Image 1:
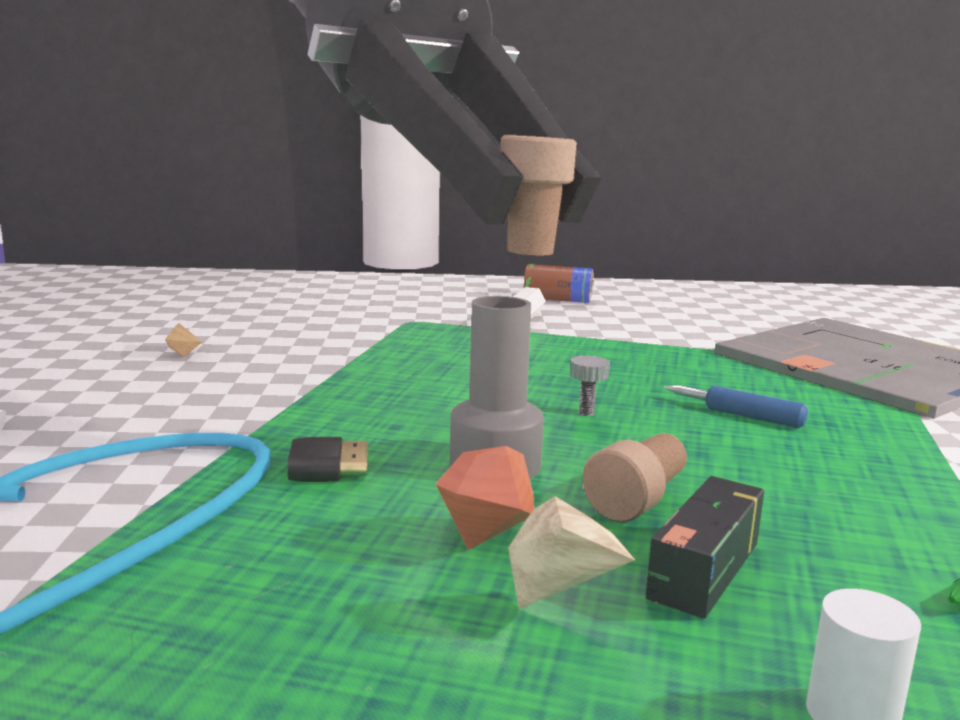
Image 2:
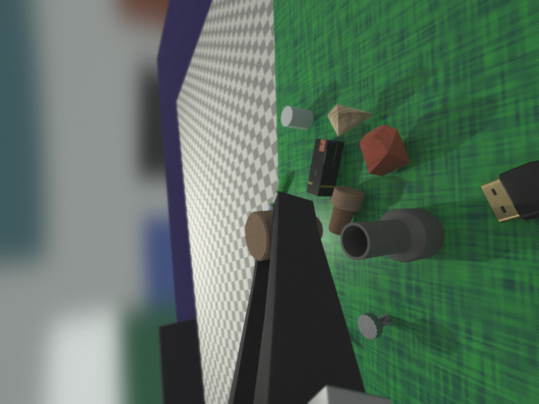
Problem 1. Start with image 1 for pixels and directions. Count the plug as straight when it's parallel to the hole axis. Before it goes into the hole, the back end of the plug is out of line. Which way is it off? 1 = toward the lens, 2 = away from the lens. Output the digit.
2

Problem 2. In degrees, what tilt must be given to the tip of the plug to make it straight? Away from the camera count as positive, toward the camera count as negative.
+2°

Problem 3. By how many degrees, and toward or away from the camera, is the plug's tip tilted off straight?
2 degrees, toward the camera.

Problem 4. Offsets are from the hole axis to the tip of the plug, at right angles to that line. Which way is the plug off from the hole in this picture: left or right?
right

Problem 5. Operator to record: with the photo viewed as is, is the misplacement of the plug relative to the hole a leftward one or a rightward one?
Rightward

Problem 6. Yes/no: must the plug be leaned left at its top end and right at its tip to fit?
yes

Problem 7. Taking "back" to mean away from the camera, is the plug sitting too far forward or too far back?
too far forward
